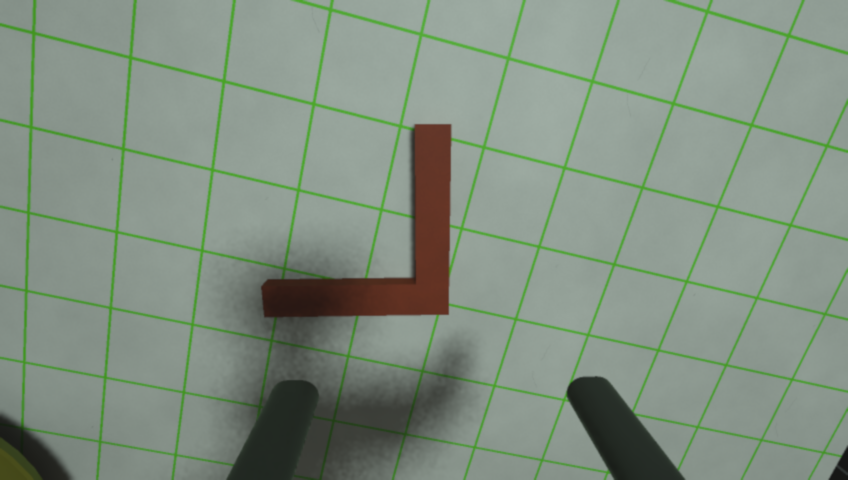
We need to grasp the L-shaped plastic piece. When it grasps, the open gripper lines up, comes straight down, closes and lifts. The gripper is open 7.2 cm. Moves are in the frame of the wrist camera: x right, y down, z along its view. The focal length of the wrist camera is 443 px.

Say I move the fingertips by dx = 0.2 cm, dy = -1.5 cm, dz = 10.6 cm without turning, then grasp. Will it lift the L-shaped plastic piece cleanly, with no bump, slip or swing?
No.
